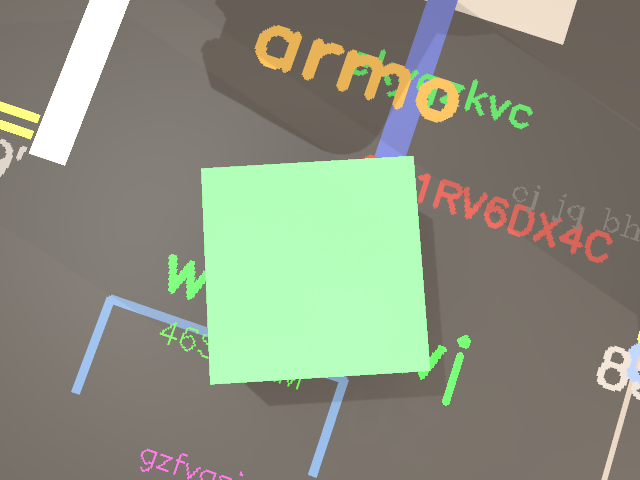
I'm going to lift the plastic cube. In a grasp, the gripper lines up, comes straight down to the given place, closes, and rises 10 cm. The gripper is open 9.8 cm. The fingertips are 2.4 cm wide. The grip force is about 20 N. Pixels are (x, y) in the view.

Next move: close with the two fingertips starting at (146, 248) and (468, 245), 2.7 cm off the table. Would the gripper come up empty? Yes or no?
No
